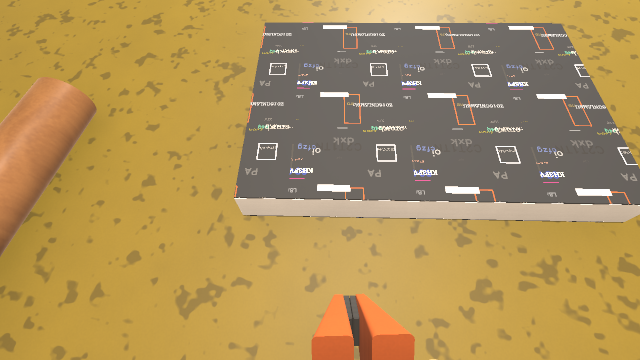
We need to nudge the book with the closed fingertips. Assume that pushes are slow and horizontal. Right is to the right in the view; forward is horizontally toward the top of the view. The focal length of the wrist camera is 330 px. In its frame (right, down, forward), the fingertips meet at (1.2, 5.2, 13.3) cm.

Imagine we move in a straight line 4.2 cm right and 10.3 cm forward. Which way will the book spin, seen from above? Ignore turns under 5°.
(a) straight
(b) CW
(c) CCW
a

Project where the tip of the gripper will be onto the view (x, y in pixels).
(416, 112)

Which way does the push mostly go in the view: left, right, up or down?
up

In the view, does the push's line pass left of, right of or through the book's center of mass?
Through it

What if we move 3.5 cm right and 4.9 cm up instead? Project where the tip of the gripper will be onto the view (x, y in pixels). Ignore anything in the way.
(488, 278)

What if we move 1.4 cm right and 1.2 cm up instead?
(389, 302)

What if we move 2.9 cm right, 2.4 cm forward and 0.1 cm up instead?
(413, 248)

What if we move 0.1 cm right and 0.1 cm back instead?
(351, 309)
